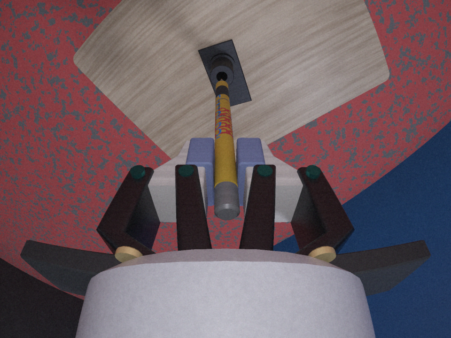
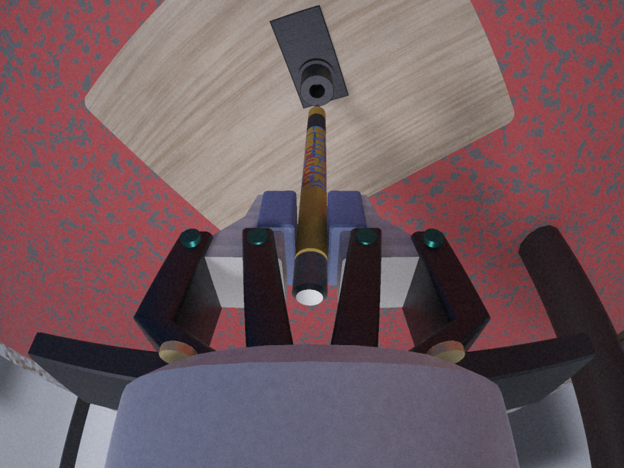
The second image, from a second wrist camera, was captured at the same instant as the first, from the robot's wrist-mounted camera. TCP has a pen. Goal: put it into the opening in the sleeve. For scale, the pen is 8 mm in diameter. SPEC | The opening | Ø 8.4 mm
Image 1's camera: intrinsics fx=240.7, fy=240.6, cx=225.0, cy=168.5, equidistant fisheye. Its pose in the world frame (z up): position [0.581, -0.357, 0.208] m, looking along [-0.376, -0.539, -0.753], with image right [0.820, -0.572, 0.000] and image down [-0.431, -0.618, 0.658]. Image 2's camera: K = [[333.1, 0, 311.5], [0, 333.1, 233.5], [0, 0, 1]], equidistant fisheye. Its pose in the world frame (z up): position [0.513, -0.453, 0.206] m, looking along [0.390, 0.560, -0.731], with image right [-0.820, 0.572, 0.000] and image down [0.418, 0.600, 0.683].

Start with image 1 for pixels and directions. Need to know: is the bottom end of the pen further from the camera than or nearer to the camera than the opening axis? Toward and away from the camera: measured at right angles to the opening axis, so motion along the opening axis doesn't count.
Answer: Nearer
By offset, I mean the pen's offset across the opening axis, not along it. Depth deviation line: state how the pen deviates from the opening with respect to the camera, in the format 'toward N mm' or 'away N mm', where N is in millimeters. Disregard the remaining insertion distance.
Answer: toward 2.7 mm
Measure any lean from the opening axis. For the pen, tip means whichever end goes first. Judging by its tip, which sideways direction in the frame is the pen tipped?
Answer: Left
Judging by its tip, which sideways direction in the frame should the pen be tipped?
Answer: Right
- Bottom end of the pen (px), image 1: [221, 79]
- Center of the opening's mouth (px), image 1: [221, 76]
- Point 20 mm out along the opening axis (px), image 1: [221, 86]
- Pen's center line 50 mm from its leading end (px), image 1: [223, 112]
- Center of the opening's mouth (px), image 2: [317, 91]
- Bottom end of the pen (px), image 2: [317, 104]
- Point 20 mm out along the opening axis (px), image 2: [317, 104]
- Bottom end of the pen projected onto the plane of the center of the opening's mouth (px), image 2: [317, 95]
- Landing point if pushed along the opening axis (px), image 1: [221, 73]
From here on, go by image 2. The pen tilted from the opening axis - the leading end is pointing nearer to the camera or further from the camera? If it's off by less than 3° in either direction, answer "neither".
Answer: neither
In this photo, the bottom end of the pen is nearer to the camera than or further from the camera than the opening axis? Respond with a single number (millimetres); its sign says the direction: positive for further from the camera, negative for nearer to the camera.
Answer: 2.7
